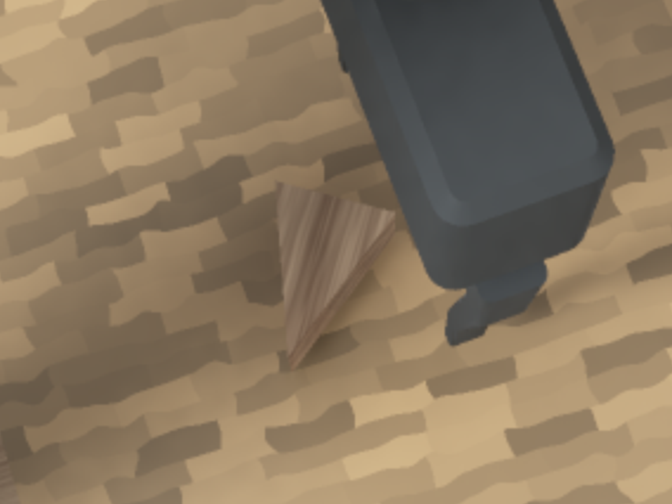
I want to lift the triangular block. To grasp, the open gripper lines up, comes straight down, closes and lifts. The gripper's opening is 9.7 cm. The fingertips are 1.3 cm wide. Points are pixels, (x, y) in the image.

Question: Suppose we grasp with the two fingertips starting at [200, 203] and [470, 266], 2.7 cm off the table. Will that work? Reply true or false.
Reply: false
